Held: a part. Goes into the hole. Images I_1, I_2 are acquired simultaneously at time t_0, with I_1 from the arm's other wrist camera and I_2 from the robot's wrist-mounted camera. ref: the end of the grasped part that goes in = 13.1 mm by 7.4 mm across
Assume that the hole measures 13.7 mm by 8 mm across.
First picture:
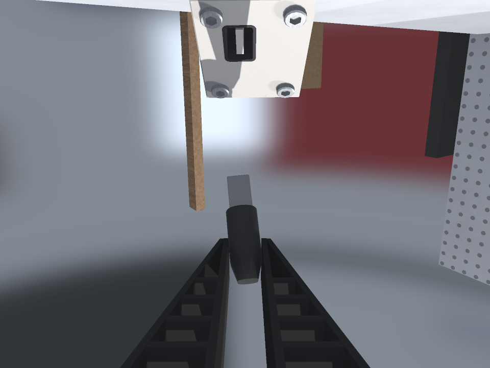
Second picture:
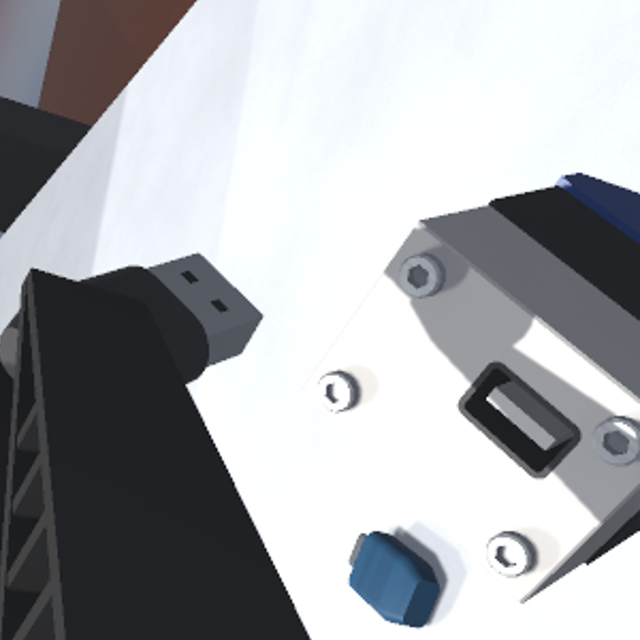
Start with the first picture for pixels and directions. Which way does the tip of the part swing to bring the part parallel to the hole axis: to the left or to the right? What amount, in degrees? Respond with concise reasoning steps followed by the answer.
Tip at (238, 182)
30 mm back along its center line: (246, 269)
If it were straight, that would be at (237, 270)
The difference has a component of 9.3 px to the right
At about 3.15 px/mm, that's 9.3 / 3.15 = 3.0 mm
Its back end leans asin(3.0 / 30) = 6° that way, so its tip points to the left
Answer: Right, 6°
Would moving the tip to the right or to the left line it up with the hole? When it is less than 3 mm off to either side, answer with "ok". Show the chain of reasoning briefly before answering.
Tip at (238, 182), hole at (239, 44)
Gap along the axis ≈ 32.2 mm
Pushed straight in, it lands at (238, 103)
Its miss has a component of 0.5 px to the left
Scale that way ≈ 2.94 px/mm
Offset = 0.5 / 2.94 = 0.2 mm
Answer: ok
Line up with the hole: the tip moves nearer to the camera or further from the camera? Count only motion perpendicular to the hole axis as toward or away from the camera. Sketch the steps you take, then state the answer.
The first picture: tip at (238, 182), hole at (239, 44)
The second picture: tip at (220, 303), hole at (517, 420)
Let g be the gap along the axis, d the offset away from the first picture's camera, and s the offset to the right in the first picture
s ≈ -0.2 mm
In the first picture it looks 45.1 mm out along the axis: 0.74 g + 0.67 d = 45.1
In the second picture it looks -29.9 mm across the axis (down is positive): -0.94 d + 0.34 s = -29.9
Solving: g = 32.2 mm, d = 31.7 mm
Answer: Nearer
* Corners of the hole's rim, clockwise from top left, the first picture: (225, 27), (253, 27), (252, 59), (227, 59)
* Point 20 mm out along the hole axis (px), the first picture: (239, 100)
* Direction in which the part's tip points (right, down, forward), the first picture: [-0.10, -0.92, 0.38]
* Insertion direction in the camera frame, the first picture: [0.00, -0.92, 0.39]
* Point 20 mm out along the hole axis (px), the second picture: (442, 454)
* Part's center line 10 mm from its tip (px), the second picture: (167, 320)
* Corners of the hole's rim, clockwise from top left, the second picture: (496, 365), (576, 434), (538, 474), (462, 406)
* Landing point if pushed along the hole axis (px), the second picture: (355, 269)
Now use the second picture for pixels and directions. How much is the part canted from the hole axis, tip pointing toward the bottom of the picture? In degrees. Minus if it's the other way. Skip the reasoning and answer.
-3
